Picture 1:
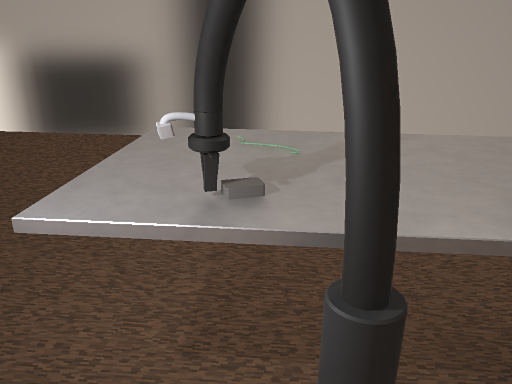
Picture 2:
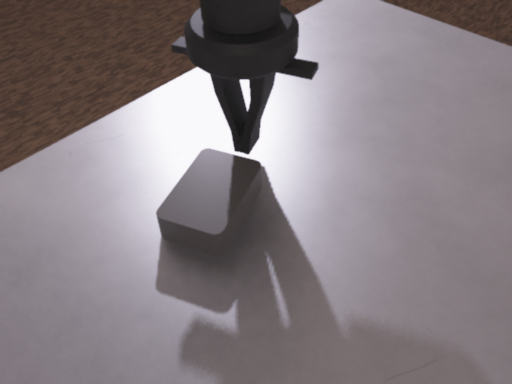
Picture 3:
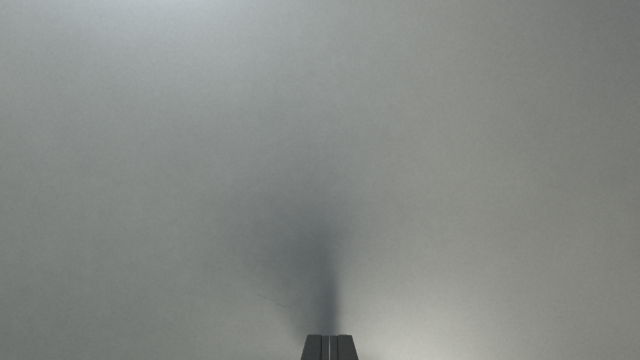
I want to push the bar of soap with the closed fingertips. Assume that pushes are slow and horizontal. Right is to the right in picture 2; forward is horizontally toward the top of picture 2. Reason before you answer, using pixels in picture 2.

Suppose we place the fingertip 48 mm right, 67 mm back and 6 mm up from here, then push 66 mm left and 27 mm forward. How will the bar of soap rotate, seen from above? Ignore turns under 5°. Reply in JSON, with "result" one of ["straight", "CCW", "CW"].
Center of mass: (212, 198)
Path: (311, 196) to (222, 172)
Looking along the push, its line passes 21 mm right of the center of mass.
Pushing on the right turns it counterclockwise.
Answer: {"result": "CCW"}
